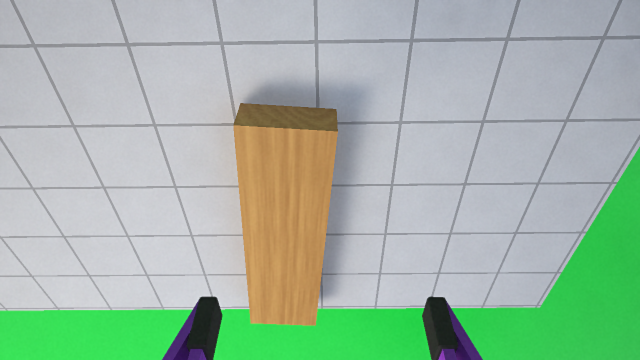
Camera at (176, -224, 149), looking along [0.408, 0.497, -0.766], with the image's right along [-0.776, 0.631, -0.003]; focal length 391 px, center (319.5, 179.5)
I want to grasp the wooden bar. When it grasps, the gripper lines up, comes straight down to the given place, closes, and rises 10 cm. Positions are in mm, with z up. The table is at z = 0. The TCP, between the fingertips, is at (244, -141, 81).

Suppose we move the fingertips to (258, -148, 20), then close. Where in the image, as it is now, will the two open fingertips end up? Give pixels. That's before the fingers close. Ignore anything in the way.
(213, 185) and (358, 185)

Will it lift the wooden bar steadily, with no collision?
No

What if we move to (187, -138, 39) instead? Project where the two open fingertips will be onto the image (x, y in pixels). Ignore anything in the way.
(364, 139) and (552, 138)

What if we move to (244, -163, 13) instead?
(212, 137) and (364, 137)

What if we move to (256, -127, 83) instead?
(225, 341) and (412, 341)

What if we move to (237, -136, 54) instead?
(259, 238) and (433, 238)

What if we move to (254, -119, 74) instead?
(252, 323) and (426, 323)
